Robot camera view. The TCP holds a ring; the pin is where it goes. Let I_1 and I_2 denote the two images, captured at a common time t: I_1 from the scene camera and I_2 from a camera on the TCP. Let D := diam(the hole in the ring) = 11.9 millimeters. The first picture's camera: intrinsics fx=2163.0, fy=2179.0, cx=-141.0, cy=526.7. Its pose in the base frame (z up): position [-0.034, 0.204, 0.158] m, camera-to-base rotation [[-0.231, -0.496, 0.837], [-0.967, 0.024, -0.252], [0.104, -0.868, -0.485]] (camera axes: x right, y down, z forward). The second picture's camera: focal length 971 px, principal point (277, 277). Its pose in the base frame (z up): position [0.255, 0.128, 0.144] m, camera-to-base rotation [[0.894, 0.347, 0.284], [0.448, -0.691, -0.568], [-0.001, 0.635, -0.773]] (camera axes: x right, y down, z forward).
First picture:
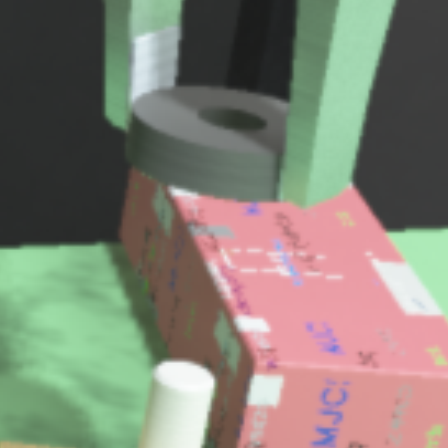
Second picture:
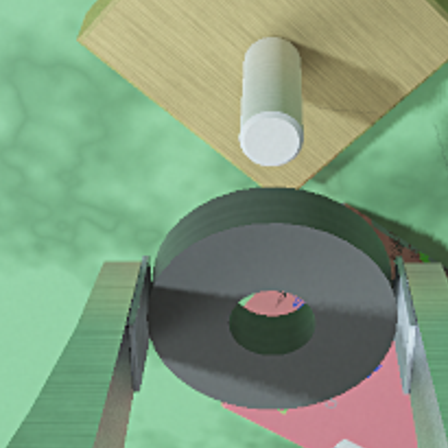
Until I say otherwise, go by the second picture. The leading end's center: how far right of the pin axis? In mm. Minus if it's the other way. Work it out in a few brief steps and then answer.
Leading end at (272, 284), pin at (271, 141)
Gap along the axis ≈ 38.9 mm
Pushed straight on, it lands at (273, 141)
Its miss has a component of 1.8 px right
Scale that way ≈ 5.73 px/mm
Offset = 1.8 / 5.73 = 0.3 mm
=> 0.3
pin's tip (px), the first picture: (184, 372)
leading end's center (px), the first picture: (223, 166)
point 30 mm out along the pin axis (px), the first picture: (214, 216)
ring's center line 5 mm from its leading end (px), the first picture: (228, 138)
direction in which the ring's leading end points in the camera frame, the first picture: [-0.10, 0.87, 0.48]
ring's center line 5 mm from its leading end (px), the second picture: (272, 307)
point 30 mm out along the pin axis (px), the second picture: (270, 246)
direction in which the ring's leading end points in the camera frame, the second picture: [0.00, -0.64, 0.77]
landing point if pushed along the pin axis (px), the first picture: (182, 372)

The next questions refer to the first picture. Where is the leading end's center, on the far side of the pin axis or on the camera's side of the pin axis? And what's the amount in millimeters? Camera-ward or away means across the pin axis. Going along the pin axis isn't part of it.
far side, 0.2 mm

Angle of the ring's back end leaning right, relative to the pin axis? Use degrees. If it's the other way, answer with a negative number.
0
